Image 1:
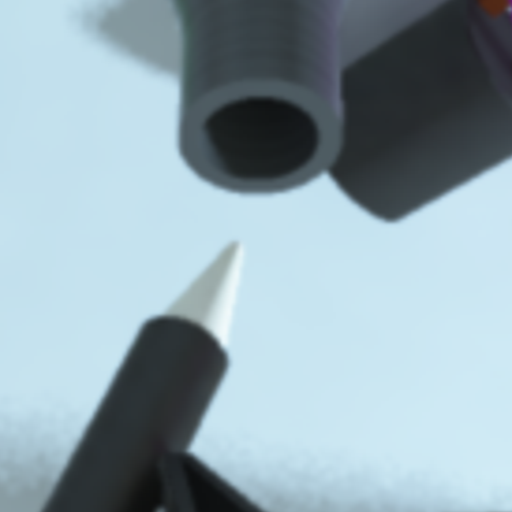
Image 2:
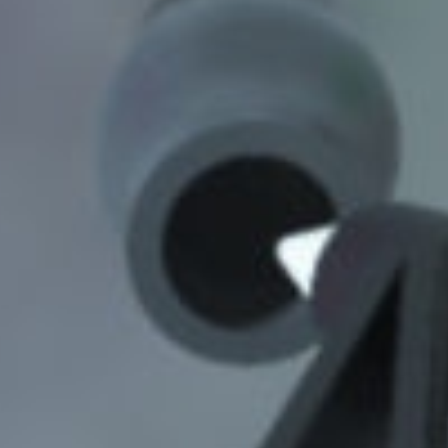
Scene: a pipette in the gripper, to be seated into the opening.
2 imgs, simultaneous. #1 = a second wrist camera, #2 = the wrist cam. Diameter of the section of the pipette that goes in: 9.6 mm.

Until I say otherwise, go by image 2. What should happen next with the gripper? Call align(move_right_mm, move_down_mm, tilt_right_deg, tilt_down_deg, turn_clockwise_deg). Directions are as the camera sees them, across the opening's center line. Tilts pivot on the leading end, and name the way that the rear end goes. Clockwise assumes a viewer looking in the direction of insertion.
align(-2.8, 3.0, -21, 3, 0)
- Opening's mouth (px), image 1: (259, 139)
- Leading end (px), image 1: (236, 245)
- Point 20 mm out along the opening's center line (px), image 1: (259, 250)
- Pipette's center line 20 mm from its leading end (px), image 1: (176, 362)
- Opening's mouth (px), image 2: (252, 243)
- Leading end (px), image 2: (290, 250)
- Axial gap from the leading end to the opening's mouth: 16.7 mm
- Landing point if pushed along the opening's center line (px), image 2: (284, 209)
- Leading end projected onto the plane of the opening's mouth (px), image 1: (237, 154)
